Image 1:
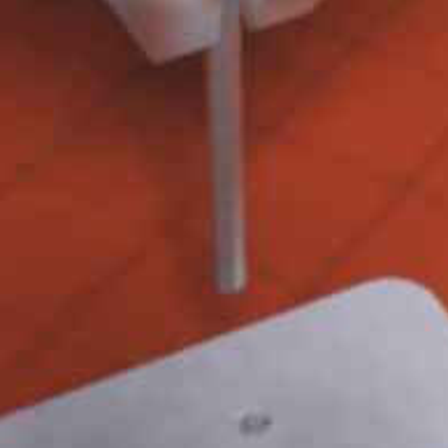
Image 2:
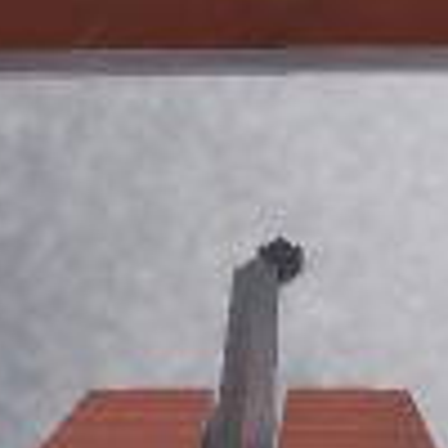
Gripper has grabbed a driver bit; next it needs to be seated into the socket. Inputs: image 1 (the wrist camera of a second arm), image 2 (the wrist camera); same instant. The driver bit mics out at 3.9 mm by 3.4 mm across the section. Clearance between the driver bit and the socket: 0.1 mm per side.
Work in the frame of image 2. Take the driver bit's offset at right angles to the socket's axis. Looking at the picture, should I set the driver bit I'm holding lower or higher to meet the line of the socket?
lower
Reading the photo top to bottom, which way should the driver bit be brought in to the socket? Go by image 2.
Toward the bottom
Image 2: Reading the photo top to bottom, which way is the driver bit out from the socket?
Toward the top
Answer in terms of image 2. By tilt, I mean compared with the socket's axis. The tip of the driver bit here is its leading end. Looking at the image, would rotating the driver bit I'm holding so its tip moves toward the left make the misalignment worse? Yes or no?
Yes
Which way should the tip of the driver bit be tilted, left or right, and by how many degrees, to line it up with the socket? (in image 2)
Right, 4 degrees
